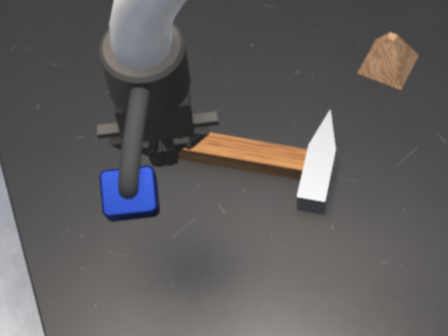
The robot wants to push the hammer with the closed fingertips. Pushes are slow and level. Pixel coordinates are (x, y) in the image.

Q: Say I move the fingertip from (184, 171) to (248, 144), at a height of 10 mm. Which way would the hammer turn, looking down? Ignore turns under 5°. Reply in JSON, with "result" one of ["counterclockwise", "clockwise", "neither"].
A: {"result": "clockwise"}

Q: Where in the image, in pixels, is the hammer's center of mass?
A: (311, 167)

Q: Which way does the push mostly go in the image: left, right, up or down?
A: right
